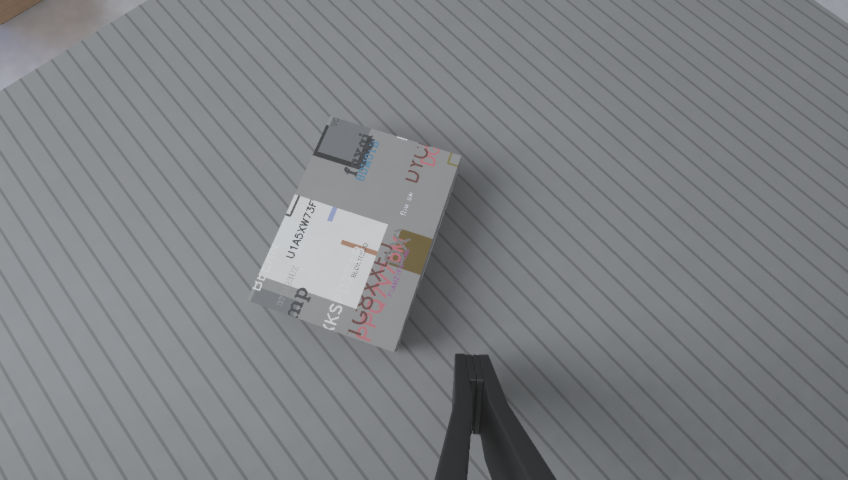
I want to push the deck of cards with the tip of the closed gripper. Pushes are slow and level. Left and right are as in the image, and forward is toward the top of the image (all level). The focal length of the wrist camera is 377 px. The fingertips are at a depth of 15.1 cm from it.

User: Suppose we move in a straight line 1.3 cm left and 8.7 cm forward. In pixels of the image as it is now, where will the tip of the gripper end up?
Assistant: (436, 179)

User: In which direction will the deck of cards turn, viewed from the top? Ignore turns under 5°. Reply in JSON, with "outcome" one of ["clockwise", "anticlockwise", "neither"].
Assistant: {"outcome": "anticlockwise"}

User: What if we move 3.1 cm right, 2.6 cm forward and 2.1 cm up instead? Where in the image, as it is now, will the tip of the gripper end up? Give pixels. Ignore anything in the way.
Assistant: (559, 308)
